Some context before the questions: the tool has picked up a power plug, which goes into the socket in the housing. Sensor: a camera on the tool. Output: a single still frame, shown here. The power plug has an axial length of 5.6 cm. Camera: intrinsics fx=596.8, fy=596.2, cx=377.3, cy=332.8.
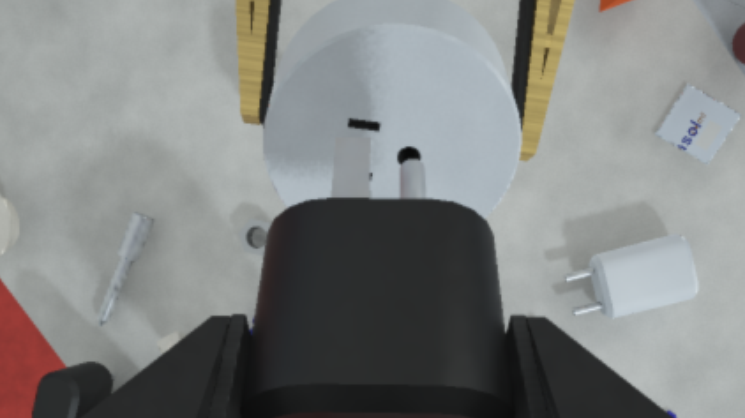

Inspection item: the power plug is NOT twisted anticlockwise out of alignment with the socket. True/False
False
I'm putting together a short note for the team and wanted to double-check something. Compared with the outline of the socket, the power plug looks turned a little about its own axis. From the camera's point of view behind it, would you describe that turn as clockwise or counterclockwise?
Counterclockwise
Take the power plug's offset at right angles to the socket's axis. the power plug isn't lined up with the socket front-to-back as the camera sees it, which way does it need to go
back, away from the camera
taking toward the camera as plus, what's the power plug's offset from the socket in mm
+9.9 mm
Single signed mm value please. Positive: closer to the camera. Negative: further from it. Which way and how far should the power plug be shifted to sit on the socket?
-9.9
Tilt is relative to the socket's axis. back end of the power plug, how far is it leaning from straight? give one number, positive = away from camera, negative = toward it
+9°
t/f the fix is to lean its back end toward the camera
true
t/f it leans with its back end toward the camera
false
